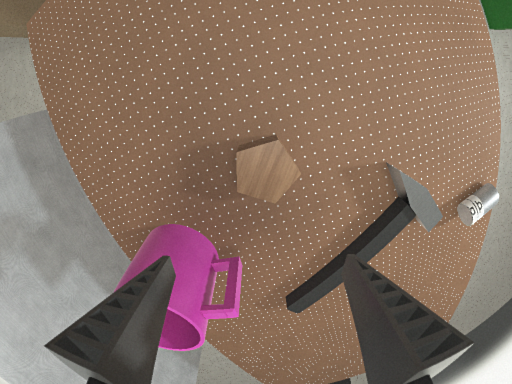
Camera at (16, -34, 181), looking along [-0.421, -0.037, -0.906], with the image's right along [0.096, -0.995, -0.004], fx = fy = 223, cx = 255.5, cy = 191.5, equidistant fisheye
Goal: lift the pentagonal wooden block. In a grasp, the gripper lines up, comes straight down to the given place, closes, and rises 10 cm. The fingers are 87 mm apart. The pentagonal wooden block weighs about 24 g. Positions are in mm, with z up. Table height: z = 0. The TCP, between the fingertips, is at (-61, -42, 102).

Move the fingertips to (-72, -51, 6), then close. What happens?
A finger catches its edge, and pushes it aside.
